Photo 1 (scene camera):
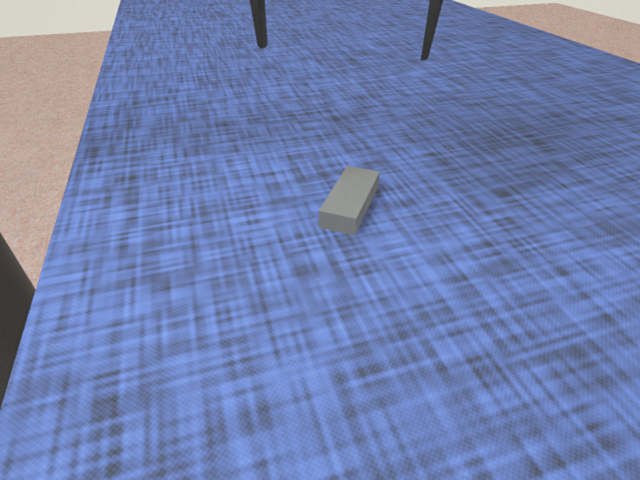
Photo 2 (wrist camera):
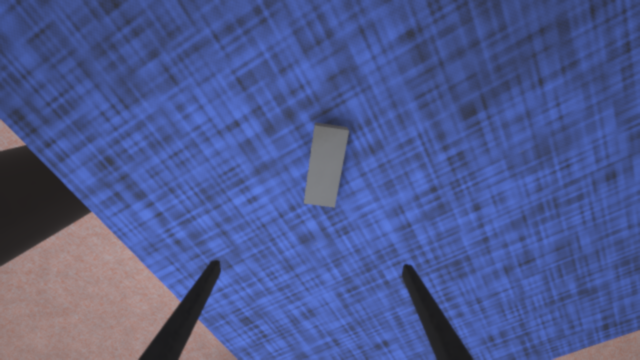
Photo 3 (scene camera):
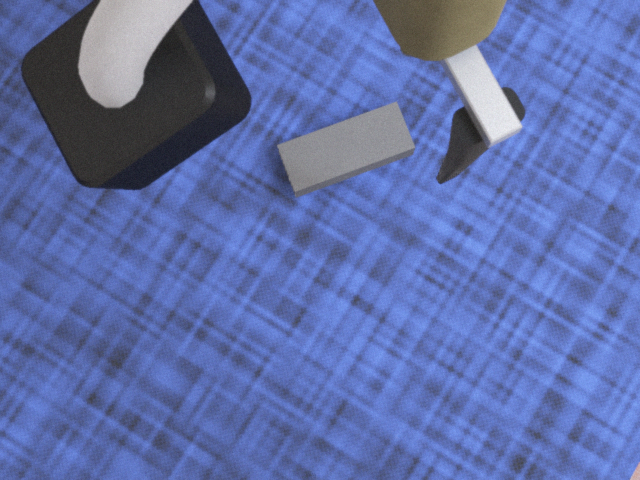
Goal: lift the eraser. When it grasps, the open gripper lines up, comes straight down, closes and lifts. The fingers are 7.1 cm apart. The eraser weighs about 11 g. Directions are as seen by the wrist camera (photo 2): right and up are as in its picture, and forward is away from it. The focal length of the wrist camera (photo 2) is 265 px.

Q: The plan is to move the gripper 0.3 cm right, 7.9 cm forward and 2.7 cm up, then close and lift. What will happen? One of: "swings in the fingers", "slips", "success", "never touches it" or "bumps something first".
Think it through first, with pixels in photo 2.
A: Open fingertips: [268, 189] and [371, 192]
Their height above the table: 0.9 cm
Way in: clear.
The fingers overlap it by 0.3 cm from their tips.
Width at the pads: 2.1 cm
Once gripped, the pads press on it about 5° from head-on.
Weight: about 11 g
Center of mass: [325, 166], 1.7 cm horizontally from the middle of where it's gripped
The pads can hold that.
Answer: success

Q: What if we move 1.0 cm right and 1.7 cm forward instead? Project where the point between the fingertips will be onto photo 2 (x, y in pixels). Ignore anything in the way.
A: [334, 255]

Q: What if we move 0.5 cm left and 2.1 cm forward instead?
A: [302, 253]

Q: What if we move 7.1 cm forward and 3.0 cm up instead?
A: [315, 186]
